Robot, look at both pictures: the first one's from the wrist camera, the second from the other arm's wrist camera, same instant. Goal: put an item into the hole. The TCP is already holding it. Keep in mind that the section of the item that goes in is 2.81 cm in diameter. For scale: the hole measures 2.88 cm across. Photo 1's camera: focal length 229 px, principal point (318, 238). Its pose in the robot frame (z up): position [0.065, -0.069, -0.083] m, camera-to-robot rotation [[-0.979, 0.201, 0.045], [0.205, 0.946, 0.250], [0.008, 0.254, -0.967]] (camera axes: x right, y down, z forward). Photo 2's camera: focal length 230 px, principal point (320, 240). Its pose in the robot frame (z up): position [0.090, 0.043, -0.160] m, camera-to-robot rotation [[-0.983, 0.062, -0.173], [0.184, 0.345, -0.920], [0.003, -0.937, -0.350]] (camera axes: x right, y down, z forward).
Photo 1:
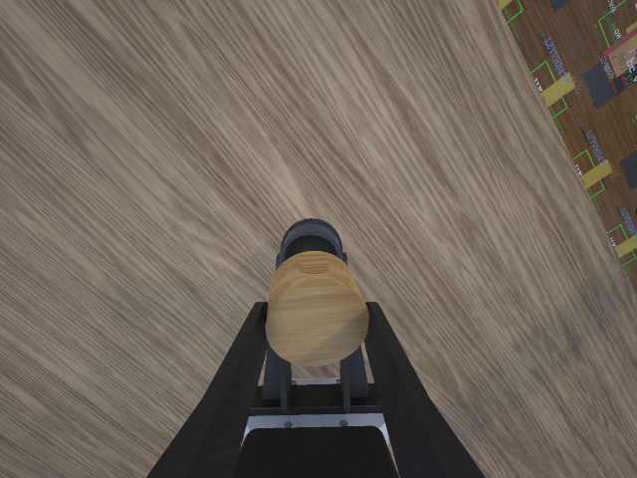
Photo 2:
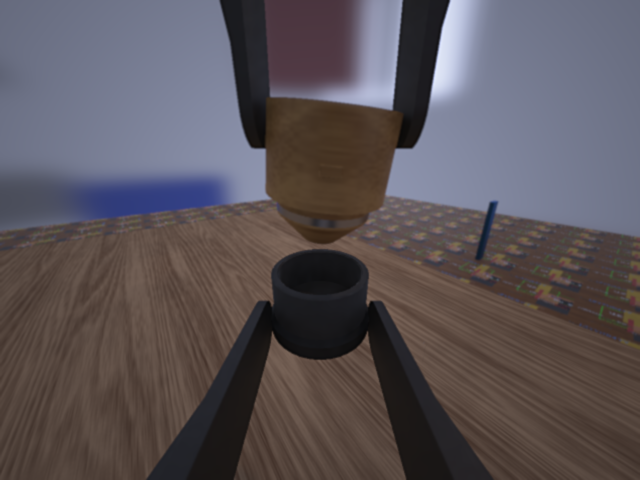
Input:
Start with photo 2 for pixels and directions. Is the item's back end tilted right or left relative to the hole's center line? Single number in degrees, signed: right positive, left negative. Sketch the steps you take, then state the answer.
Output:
Leading end at (319, 235)
30 mm back along its center line: (331, 136)
If it were straight, that would be at (319, 135)
The difference has a component of 11.4 px right
At about 3.66 px/mm, that's 11.4 / 3.66 = 3.1 mm
Its back end leans asin(3.1 / 30) = 6° that way, so its leading end points left
Answer: 6
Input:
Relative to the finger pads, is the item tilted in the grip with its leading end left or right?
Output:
Left
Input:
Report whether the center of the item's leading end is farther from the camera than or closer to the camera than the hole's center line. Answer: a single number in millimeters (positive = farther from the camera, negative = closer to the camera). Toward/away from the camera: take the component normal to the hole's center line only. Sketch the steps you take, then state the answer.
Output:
Photo 2: leading end at (319, 235), hole at (320, 269)
Photo 1: leading end at (310, 272), hole at (310, 261)
Let g be the gap along the axis, d the offset away from photo 2's camera, and s the offset to the right in photo 2
s ≈ 0.0 mm
In photo 2 it looks 10.8 mm out along the axis: 0.86 g + 0.51 d = 10.8
In photo 1 it looks 5.0 mm out along the axis: 0.39 g - 0.92 d - 0.09 s = 5.0
Solving: g = 12.6 mm, d = -0.1 mm
Answer: -0.1
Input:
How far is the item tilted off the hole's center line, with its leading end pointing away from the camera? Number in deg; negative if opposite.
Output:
4
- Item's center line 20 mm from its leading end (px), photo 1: (314, 297)
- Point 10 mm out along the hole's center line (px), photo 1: (310, 269)
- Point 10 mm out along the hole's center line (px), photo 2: (319, 243)
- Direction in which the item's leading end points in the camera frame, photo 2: [-0.10, 0.88, 0.45]
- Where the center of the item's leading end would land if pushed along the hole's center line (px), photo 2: (319, 269)
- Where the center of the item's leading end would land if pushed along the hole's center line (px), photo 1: (310, 261)
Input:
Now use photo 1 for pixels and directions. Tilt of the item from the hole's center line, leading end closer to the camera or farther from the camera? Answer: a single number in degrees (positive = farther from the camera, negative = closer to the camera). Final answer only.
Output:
-3
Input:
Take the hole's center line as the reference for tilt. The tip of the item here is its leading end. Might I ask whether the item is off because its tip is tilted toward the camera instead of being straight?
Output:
Yes
